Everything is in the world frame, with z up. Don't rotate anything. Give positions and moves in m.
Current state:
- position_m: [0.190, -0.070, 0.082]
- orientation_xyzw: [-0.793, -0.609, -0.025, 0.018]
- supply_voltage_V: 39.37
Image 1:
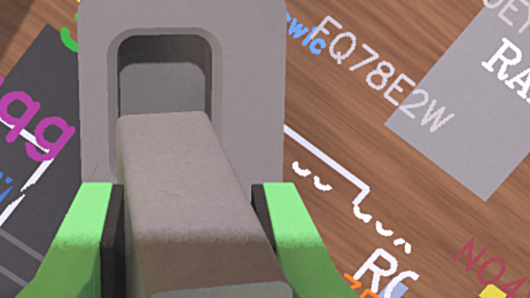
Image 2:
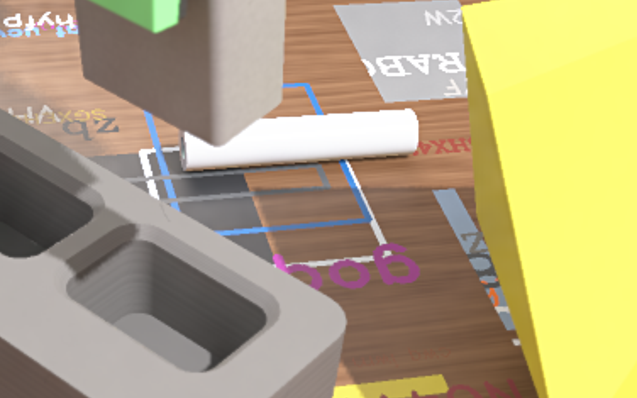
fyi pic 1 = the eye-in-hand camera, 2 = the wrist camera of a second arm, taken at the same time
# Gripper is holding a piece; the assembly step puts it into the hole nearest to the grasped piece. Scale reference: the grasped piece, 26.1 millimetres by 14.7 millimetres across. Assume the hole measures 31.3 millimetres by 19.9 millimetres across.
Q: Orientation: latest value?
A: [-0.793, -0.609, -0.025, 0.018]
